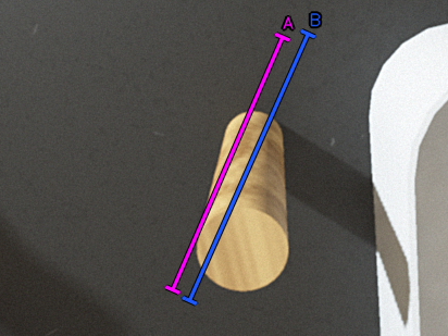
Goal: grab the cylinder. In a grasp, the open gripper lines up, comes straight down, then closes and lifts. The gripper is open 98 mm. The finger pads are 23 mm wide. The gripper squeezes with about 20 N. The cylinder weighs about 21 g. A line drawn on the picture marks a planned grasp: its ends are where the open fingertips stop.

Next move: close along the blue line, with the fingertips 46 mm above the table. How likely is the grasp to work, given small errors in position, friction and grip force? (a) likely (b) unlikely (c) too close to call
a
